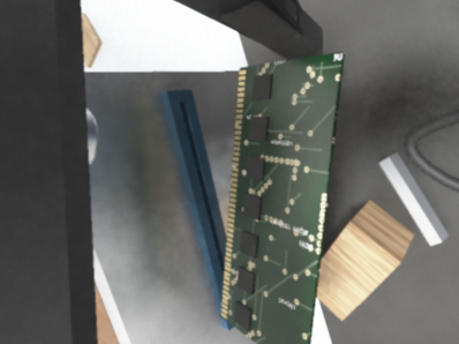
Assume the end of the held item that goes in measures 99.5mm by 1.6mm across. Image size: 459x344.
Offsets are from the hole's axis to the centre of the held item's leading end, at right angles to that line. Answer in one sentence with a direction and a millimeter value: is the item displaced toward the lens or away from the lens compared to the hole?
It is displaced 5.6 mm toward the lens.

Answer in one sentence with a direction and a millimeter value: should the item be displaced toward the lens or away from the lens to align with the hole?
It should be displaced 5.6 mm away from the lens.

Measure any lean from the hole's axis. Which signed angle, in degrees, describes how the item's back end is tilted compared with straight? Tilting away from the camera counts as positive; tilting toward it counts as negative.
-7°

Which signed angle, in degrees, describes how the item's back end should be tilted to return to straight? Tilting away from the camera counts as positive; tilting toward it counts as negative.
+7°

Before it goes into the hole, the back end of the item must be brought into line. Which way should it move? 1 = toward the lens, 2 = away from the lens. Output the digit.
2

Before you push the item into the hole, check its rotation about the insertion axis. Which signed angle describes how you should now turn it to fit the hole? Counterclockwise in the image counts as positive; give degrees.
+16°

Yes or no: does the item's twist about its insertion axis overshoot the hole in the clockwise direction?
Yes

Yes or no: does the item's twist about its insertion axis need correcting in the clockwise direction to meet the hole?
No

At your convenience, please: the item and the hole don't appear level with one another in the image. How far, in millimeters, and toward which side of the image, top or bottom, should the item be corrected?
Toward the bottom, 10.0 mm

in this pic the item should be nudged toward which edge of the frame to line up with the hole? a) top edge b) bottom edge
b

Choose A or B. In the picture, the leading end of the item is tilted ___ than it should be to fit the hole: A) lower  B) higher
B

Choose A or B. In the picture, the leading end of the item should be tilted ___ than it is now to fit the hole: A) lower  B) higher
A
